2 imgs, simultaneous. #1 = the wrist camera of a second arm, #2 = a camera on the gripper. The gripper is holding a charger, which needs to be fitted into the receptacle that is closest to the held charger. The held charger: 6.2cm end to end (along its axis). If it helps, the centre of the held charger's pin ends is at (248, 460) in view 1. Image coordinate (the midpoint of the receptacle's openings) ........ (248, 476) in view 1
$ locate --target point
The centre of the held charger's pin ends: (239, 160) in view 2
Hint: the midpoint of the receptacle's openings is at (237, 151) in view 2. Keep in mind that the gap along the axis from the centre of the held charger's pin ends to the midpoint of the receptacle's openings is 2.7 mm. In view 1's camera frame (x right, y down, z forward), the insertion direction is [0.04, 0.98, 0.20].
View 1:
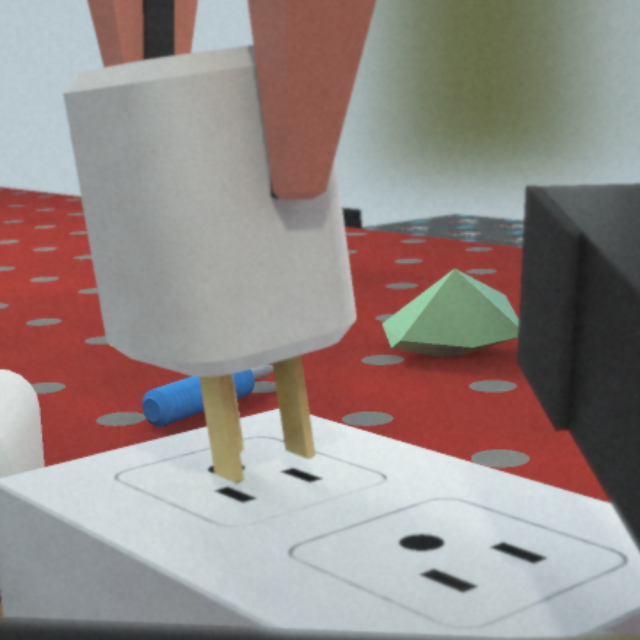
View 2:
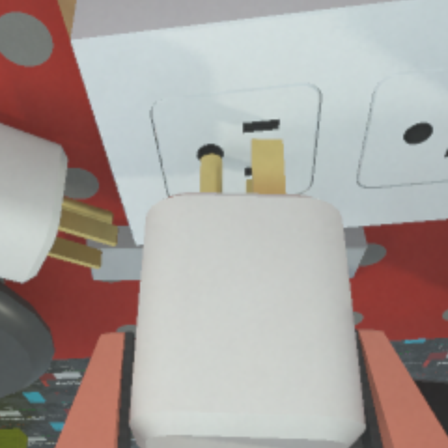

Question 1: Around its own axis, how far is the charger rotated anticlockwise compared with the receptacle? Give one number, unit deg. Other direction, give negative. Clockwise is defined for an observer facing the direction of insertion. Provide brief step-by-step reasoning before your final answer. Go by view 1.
Across its tip, its midline runs from (208, 473) to (287, 447)
Matched to the receptacle, that would run from (211, 474) to (284, 446)
So it's rolled about 6° clockwise
=> -6
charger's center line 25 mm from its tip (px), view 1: (224, 303)
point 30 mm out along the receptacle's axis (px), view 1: (239, 286)
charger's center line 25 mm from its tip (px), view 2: (240, 261)
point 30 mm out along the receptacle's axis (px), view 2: (247, 265)
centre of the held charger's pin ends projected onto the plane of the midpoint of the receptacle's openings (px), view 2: (238, 151)
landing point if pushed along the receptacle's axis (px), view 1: (249, 477)
